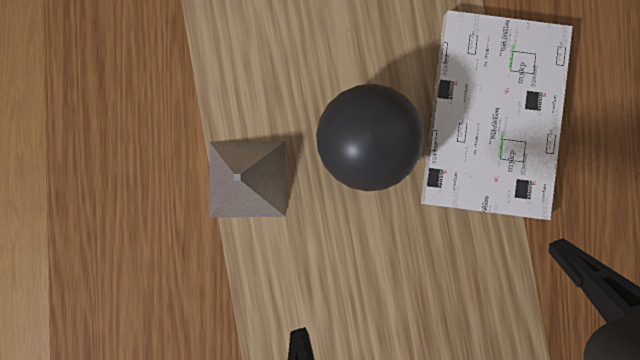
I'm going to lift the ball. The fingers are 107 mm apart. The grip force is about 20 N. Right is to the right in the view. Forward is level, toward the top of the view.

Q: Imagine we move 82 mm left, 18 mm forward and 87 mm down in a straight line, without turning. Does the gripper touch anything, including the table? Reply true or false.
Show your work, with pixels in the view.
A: Path of the gripper's tip: (427, 288) to (259, 230)
Height above the table: 130 mm to 43 mm
Nothing is in the way.
Answer: false
